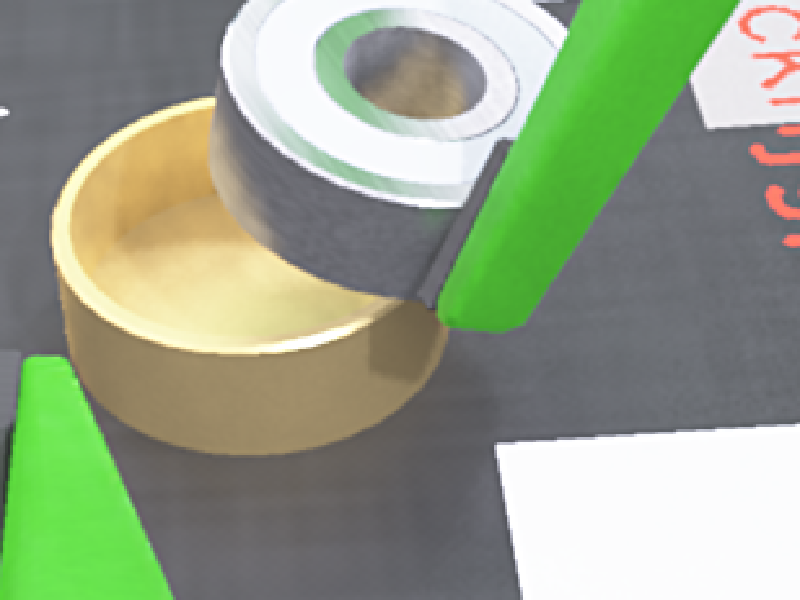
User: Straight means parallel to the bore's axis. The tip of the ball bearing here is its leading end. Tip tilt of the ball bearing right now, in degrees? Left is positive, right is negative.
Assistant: +11.2°
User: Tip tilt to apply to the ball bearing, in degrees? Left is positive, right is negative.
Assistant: -11.2°
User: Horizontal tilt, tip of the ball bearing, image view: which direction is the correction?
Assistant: Right
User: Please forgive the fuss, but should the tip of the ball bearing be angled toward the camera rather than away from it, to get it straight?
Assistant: Yes
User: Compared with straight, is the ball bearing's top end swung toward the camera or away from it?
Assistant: The top end is swung toward the camera.
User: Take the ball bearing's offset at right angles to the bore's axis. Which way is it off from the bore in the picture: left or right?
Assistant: Right
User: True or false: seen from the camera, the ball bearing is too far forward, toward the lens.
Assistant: True
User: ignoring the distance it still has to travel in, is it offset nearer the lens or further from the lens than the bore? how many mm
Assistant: nearer the lens, 2 mm
